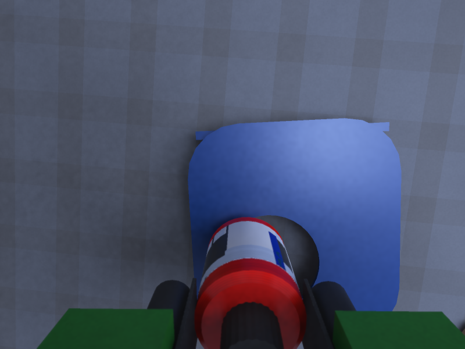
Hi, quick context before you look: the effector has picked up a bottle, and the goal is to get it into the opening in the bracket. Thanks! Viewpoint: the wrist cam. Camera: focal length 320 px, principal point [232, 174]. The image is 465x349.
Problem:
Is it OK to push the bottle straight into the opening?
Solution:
No. Swing the bottle's rear end 2 degrees left and 5 degrees towards the camera, pivoting on its leading end. Move the bottle 8.2 mm right and 5.5 mm away from the camera. Then guide it straight in.
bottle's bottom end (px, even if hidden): [246, 251]
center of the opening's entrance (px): [269, 263]
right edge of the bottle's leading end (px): [278, 249]
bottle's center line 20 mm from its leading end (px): [247, 281]
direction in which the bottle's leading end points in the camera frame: [0.02, -0.21, 0.98]
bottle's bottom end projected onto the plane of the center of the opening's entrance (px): [246, 248]
